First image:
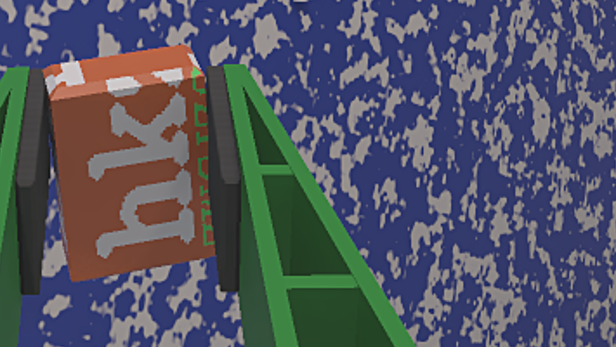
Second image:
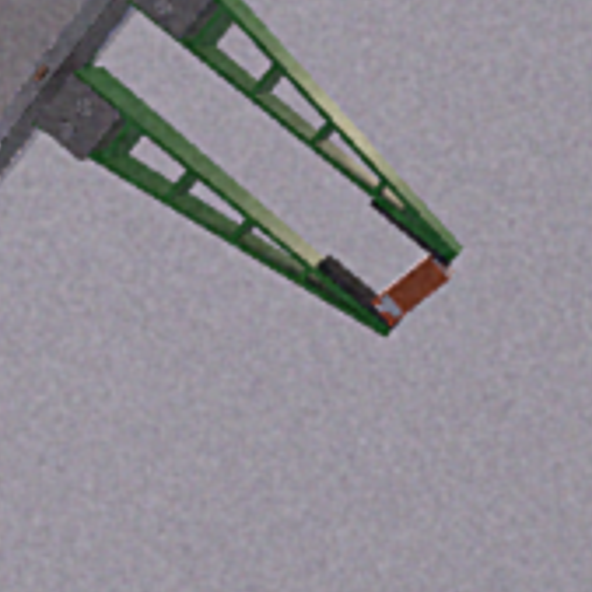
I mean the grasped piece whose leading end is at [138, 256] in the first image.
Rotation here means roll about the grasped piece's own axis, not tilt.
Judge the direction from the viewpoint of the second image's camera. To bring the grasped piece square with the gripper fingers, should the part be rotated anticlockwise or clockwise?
anticlockwise

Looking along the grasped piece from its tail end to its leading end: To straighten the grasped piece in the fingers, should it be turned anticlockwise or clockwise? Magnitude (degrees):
clockwise, 10°
